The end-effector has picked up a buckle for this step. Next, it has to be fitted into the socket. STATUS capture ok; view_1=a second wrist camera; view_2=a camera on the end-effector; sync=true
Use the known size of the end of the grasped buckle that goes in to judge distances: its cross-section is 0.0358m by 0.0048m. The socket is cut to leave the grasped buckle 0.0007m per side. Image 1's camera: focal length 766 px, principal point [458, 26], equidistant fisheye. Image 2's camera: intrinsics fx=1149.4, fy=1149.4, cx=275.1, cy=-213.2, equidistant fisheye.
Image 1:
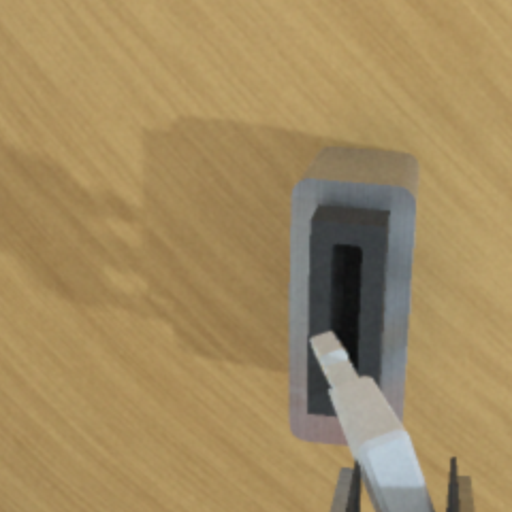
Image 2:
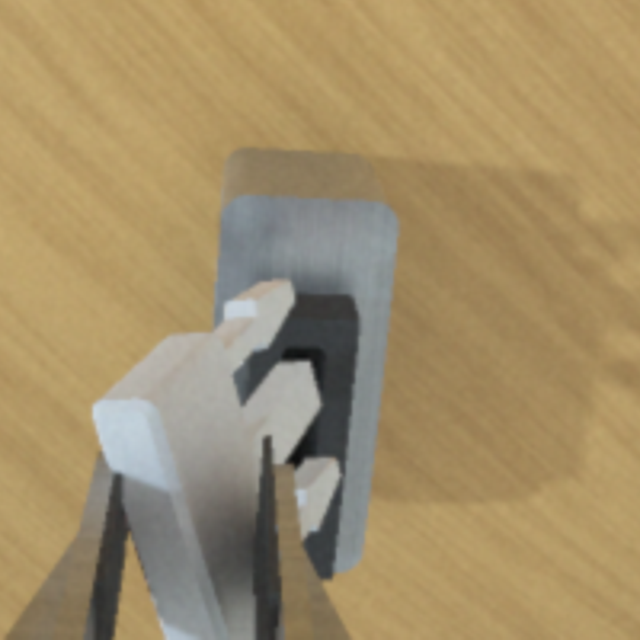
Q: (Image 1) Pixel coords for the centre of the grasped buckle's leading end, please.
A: [343, 398]

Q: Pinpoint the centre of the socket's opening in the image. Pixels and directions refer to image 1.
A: [344, 326]

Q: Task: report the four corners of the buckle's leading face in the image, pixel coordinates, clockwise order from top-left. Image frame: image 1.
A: [309, 338], [332, 330], [374, 451], [354, 459]

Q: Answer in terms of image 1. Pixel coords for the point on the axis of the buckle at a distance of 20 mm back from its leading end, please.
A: [369, 446]

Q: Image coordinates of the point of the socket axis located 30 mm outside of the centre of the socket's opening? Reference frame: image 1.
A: [324, 401]

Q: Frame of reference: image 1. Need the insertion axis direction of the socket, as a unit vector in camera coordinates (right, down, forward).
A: [-0.02, -0.07, 1.00]

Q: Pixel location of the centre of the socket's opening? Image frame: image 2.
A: [295, 457]

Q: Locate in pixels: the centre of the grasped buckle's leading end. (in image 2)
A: [300, 383]

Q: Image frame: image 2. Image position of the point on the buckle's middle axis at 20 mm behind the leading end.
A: [252, 449]

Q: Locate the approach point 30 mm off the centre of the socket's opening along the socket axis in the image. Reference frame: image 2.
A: [307, 565]

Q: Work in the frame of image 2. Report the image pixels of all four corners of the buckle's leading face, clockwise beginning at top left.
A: [257, 282], [289, 278], [341, 477], [309, 479]

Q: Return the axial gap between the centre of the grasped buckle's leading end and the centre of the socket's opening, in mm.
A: 5

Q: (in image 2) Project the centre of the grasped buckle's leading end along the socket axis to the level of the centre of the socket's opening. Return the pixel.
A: [298, 369]

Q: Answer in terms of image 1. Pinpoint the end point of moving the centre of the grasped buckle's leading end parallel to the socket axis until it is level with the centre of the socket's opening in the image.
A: [345, 386]

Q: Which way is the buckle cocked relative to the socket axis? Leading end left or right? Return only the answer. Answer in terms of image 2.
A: Right

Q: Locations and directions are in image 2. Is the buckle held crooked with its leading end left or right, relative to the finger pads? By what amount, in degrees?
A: 20° right

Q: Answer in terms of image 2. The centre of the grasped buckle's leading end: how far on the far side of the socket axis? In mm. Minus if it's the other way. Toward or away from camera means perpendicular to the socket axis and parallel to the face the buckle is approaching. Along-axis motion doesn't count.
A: -15

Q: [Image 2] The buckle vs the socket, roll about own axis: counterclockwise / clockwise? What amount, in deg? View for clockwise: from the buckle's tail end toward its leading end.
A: 18° counterclockwise

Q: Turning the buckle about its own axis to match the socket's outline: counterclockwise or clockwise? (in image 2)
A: Clockwise

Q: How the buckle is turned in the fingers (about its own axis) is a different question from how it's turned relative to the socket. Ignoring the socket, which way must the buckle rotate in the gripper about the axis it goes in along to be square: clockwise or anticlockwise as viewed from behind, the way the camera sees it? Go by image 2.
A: clockwise

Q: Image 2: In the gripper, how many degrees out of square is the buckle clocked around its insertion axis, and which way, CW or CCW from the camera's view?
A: 18° CCW
